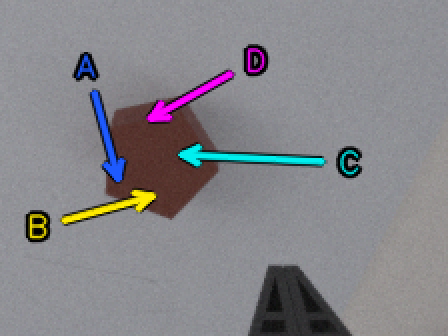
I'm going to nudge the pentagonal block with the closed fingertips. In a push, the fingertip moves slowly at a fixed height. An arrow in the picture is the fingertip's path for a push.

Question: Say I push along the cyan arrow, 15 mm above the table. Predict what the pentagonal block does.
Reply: It slides along with almost no turn.
